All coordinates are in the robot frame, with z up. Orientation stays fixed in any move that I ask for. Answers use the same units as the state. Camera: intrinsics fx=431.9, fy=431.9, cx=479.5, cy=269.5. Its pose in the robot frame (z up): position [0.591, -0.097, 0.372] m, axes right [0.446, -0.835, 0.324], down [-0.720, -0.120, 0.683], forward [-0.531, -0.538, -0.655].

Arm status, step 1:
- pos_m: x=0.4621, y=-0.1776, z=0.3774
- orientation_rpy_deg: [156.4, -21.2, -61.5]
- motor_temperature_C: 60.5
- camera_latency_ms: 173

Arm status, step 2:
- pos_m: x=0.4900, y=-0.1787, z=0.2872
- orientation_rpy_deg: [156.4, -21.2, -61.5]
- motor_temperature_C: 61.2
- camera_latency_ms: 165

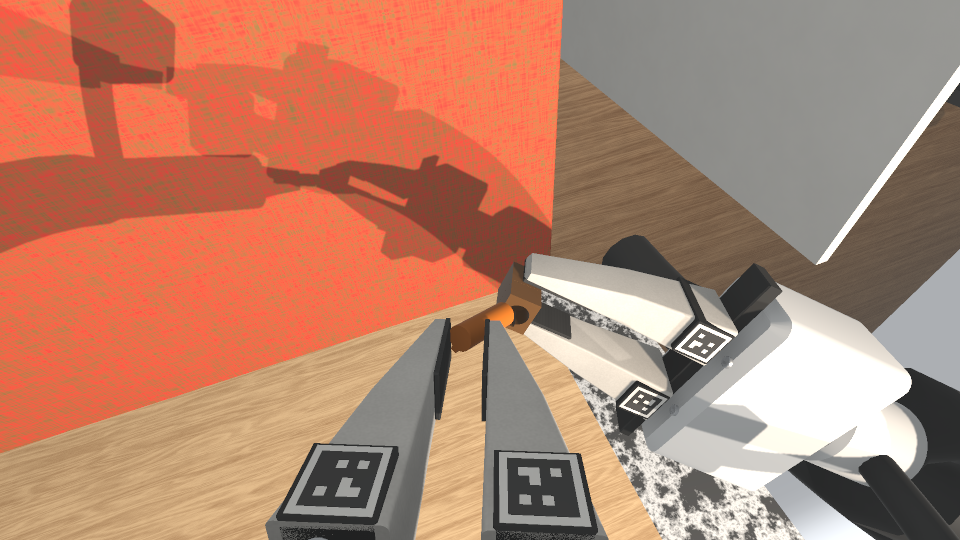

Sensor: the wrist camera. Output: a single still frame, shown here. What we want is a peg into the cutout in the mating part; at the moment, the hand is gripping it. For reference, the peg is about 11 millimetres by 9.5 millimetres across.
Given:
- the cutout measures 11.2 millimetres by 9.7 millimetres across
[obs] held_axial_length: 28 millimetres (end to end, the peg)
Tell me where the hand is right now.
x=0.4900, y=-0.1787, z=0.2872
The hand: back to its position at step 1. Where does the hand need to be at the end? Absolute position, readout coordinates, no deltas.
x=0.4621, y=-0.1776, z=0.3774
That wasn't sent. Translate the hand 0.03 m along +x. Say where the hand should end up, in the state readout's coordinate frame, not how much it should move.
x=0.5200, y=-0.1787, z=0.2872
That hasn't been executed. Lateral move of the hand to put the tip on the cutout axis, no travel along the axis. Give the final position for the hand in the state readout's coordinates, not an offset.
x=0.4903, y=-0.1837, z=0.2899
